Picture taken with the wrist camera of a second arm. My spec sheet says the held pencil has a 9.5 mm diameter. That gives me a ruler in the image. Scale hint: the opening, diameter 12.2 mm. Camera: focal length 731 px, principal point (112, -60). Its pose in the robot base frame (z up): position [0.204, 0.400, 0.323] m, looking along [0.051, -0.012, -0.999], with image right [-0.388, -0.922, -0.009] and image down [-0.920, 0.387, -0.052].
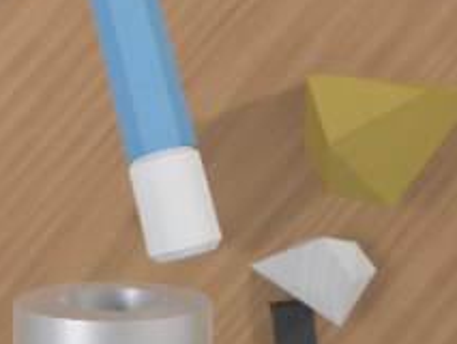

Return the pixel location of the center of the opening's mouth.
(112, 298)
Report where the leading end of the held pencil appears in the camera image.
(187, 255)
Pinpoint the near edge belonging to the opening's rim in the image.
(110, 310)
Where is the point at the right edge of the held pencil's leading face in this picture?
(215, 248)
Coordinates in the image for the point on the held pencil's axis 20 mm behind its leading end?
(148, 98)
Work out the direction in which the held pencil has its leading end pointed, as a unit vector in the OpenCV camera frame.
[0.22, 0.90, -0.38]
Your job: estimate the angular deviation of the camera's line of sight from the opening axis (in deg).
79
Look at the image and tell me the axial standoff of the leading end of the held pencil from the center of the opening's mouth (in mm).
3.5
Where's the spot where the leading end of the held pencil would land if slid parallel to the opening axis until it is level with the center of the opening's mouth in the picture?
(188, 286)
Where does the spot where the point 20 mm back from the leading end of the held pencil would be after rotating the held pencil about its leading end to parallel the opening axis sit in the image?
(183, 92)
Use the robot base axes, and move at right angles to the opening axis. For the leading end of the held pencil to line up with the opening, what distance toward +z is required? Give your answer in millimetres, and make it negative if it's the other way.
+7.5
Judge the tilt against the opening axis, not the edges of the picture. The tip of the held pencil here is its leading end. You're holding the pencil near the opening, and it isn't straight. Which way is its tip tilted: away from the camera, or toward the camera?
toward
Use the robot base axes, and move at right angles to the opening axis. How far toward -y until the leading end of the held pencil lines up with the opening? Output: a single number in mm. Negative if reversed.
-7.9
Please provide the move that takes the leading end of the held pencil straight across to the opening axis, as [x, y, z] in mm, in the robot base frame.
[5.1, 7.9, 7.5]
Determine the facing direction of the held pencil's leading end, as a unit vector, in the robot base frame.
[-0.93, 0.15, 0.33]
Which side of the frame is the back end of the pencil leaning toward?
Left
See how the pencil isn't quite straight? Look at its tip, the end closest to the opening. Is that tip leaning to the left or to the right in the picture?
Right
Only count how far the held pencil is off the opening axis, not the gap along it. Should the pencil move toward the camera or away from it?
toward
